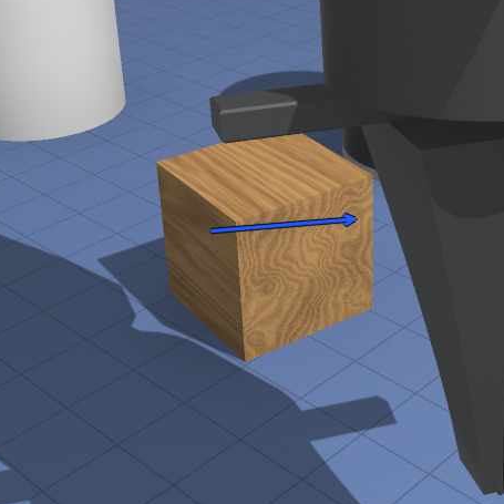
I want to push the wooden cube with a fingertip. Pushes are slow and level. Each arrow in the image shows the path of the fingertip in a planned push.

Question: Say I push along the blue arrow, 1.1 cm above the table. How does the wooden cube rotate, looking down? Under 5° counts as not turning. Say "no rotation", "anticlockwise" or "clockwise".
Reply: clockwise
